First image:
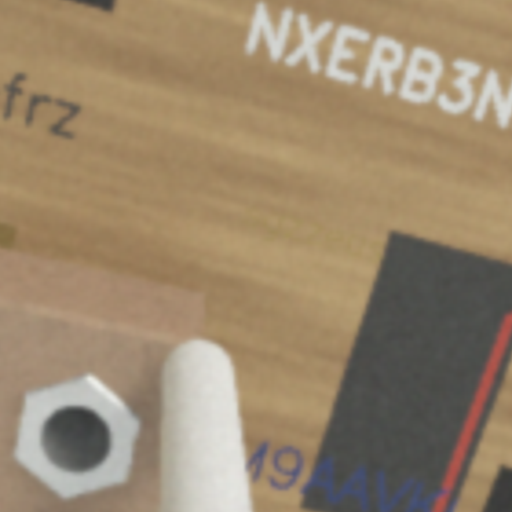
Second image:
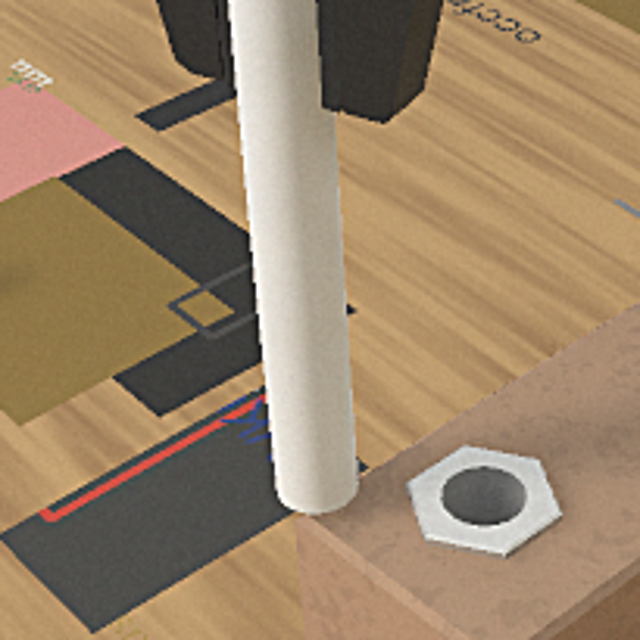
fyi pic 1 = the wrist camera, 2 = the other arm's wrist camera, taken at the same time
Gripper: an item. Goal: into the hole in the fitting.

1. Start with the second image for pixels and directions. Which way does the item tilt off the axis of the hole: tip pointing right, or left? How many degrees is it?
right, 0.8°
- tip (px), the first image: (197, 374)
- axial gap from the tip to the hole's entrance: 0.3 mm
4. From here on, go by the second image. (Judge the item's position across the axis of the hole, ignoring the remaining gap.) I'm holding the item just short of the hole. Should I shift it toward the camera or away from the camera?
I should shift it toward the camera.
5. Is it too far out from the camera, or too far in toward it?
Too far out from the camera, 2.2 mm.
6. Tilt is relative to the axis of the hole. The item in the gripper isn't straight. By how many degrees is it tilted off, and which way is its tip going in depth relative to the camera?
2.0°, tip toward the camera
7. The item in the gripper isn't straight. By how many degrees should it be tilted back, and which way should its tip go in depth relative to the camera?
2.0°, tip away from the camera
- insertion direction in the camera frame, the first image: [0.02, -0.40, 0.92]
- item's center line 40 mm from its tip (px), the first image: (203, 480)
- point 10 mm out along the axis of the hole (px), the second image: (485, 435)
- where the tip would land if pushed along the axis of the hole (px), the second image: (317, 488)
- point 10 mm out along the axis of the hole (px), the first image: (69, 463)
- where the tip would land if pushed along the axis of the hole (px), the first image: (197, 373)
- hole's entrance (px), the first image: (76, 439)
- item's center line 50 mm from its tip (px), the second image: (288, 137)
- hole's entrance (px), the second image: (484, 495)
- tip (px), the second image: (317, 486)
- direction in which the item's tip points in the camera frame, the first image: [-0.01, -0.42, 0.91]
